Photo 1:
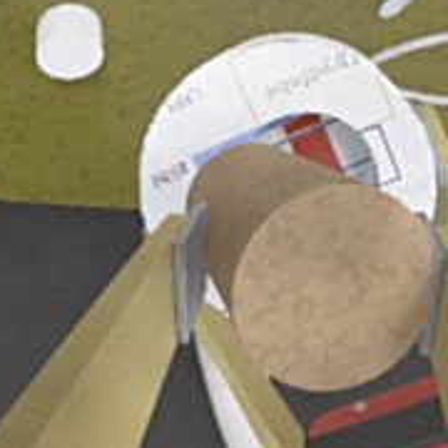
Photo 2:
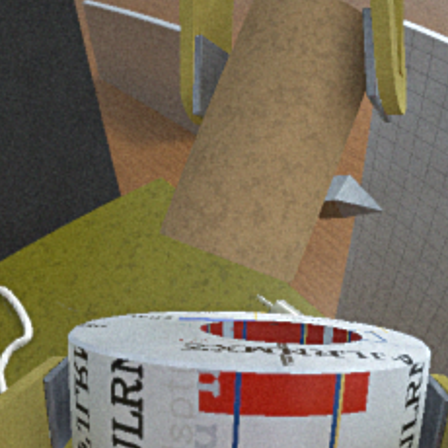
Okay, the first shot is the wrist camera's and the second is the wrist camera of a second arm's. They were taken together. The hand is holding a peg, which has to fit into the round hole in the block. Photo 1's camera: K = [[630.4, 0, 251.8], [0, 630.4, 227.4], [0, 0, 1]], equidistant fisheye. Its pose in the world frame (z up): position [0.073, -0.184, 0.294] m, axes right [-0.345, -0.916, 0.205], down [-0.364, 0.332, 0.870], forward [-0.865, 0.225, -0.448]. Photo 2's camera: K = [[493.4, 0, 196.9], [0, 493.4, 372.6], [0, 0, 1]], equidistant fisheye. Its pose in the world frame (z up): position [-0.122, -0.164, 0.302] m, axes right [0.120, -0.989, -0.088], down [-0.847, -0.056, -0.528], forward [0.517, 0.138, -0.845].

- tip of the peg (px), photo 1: (251, 209)
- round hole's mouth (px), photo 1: (308, 181)
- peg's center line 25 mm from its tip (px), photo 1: (280, 235)
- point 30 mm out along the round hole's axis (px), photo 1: (306, 223)
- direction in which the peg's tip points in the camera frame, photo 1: [-0.21, -0.22, 0.95]
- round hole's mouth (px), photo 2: (281, 330)
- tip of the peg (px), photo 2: (225, 257)
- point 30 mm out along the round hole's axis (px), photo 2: (286, 187)
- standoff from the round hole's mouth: 14.9 mm
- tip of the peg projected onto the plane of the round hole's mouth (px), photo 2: (223, 326)
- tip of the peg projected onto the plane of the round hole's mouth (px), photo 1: (258, 189)

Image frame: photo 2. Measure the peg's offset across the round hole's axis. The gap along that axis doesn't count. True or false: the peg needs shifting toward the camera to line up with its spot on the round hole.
True

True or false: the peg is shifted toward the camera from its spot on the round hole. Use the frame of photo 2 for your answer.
False

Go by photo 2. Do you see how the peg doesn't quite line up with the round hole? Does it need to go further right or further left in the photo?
It needs to go further right.

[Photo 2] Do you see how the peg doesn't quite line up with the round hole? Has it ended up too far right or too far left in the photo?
It's ended up too far left.

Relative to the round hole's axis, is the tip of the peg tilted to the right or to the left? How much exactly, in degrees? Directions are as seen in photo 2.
19 degrees left

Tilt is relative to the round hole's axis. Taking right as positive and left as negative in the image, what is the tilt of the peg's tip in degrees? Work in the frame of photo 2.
-19°

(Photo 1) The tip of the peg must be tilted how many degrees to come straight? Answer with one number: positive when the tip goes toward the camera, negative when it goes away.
+11°

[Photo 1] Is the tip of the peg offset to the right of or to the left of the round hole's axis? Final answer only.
left

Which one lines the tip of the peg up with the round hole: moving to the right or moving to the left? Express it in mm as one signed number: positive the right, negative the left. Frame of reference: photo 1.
11.8
